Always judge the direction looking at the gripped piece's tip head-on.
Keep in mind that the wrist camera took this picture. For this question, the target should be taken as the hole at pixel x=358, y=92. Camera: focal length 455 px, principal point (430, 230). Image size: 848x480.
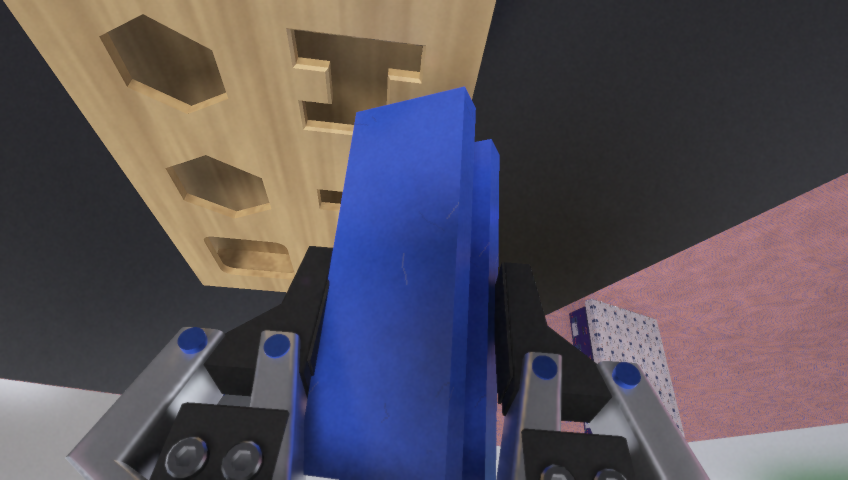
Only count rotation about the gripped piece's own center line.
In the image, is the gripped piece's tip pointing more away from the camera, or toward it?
Away
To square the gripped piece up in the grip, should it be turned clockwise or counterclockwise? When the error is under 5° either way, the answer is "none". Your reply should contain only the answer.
Counterclockwise
